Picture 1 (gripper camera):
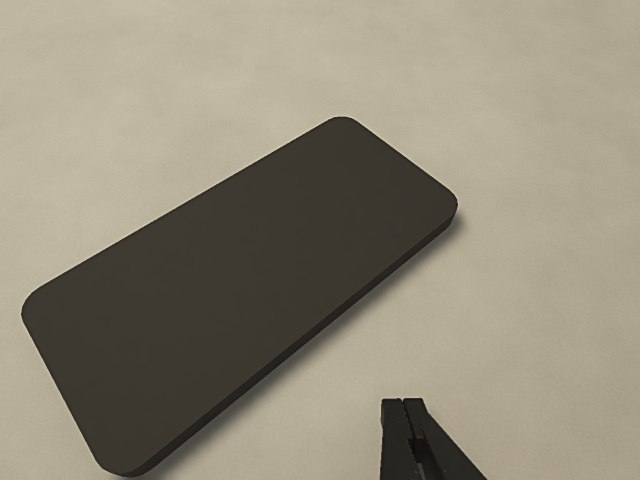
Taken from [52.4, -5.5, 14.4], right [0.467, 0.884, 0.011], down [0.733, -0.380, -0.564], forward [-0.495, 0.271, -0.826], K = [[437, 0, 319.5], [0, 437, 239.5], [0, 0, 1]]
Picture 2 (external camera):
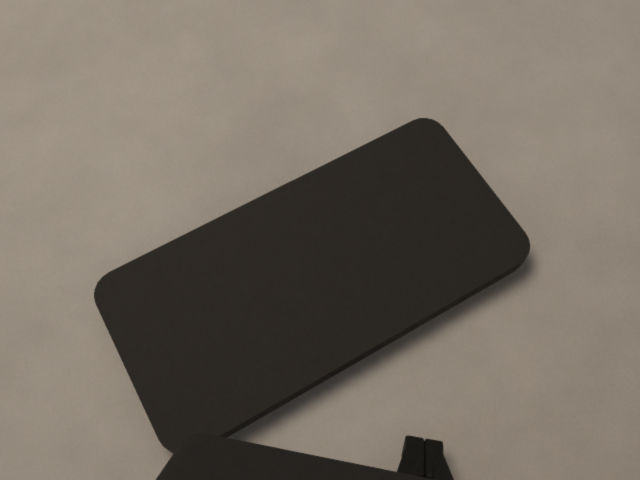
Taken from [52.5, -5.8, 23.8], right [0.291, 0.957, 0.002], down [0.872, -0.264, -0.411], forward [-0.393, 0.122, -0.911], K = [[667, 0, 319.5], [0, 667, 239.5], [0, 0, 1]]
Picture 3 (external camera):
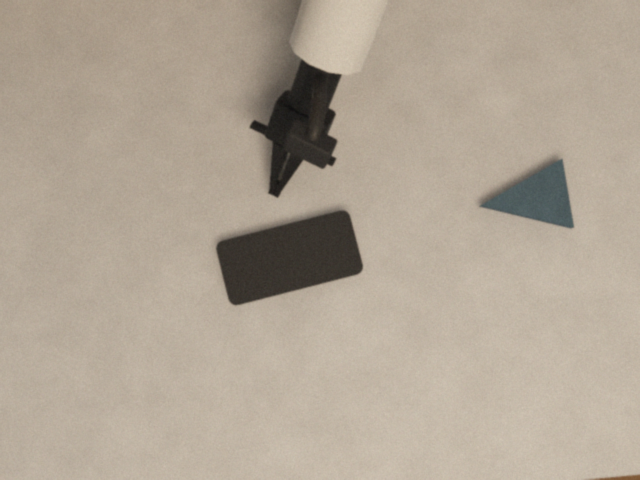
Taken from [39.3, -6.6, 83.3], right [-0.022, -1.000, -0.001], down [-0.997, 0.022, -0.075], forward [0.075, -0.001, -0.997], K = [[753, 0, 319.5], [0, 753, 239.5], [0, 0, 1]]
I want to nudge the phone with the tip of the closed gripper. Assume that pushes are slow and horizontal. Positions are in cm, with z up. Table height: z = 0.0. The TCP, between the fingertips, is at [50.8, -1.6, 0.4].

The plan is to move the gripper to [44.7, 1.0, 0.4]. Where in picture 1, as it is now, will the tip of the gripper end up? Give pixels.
[371, 234]

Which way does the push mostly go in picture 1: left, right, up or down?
up

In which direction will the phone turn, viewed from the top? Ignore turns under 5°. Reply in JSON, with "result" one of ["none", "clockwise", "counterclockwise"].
{"result": "counterclockwise"}
